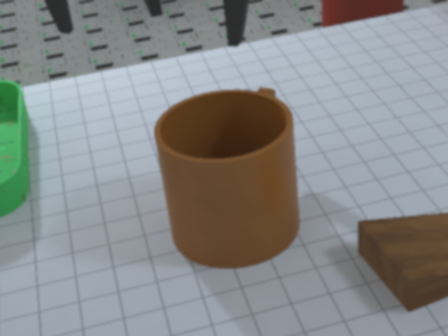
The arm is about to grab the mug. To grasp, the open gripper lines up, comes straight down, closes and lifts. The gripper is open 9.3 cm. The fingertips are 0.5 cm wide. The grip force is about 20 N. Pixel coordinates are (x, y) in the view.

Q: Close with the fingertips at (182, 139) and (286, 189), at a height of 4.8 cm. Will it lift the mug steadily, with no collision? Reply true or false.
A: true
